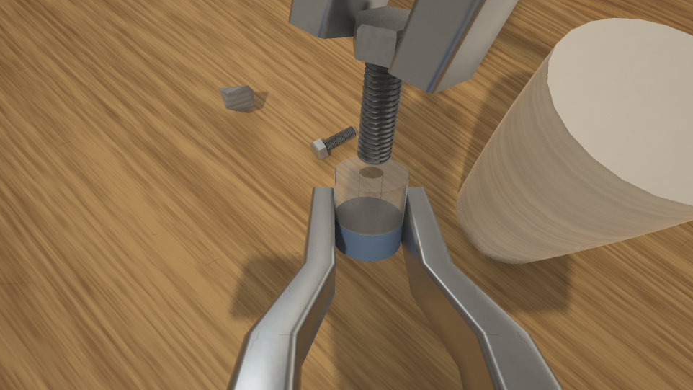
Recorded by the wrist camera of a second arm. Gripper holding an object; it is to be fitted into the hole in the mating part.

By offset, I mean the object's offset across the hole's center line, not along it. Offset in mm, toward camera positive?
32 mm
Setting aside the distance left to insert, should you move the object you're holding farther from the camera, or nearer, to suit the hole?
Farther
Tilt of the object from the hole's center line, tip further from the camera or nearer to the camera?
Further
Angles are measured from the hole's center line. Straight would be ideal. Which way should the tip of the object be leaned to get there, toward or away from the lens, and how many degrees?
Toward the lens, 11.4°
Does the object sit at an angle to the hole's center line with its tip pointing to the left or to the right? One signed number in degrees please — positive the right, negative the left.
-2.4
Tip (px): (373, 154)
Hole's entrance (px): (371, 172)
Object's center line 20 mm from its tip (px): (388, 40)
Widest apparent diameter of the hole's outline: 24 px
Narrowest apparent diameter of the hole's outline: 11 px
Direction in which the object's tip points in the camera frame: [-0.01, 0.74, 0.67]
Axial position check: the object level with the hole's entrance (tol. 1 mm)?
No
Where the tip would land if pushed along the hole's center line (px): (366, 248)
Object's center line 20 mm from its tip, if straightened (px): (382, 32)
